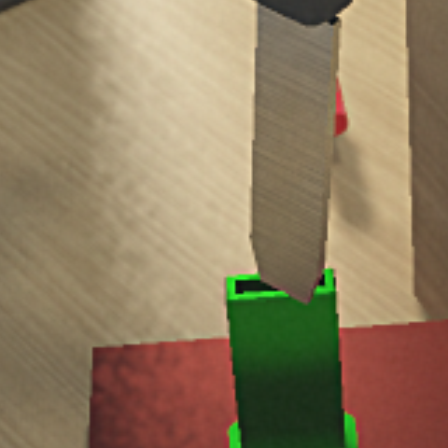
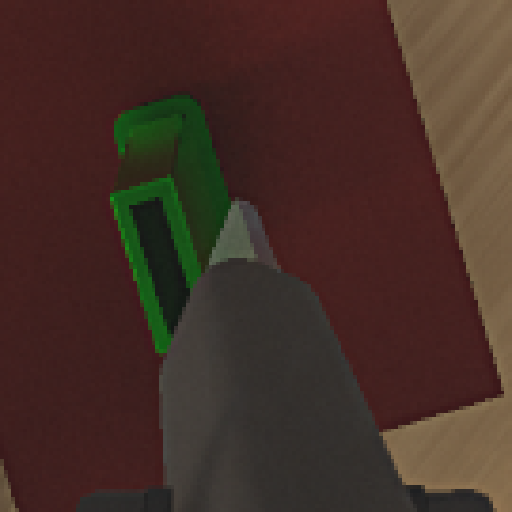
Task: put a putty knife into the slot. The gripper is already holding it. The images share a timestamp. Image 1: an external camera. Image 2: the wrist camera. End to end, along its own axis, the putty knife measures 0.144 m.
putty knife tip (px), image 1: (285, 290)
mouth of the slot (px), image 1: (280, 283)
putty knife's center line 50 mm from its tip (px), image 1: (297, 36)
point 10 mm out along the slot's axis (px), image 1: (276, 234)
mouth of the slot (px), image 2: (164, 266)
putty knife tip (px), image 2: (218, 251)
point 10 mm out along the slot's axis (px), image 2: (160, 292)
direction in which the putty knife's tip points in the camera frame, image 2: [-0.08, 0.06, 1.00]
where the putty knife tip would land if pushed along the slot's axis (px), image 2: (219, 242)
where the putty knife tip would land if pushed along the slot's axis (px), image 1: (286, 307)

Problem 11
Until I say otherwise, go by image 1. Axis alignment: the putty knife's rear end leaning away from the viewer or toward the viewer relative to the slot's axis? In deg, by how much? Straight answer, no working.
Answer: toward, 5°

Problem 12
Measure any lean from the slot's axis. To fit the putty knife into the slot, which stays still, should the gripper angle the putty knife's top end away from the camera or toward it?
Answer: Angle the top end 5 degrees away from the camera.

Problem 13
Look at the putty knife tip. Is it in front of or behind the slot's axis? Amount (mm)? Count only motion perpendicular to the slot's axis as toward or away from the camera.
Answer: in front, 6.2 mm

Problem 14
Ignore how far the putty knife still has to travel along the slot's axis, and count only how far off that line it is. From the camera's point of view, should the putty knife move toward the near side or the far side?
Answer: Toward the far side.

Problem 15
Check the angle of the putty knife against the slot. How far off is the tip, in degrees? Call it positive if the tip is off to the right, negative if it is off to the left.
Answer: -5°

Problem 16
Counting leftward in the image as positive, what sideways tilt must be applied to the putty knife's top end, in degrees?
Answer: 5°

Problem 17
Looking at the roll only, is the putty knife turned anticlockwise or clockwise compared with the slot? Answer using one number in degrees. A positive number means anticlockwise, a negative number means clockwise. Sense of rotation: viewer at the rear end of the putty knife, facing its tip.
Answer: -39

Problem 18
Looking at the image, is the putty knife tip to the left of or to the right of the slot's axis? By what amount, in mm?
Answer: right, 0.7 mm

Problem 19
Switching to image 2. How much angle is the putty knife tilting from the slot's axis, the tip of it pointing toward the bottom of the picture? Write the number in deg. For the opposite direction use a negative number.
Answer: 6
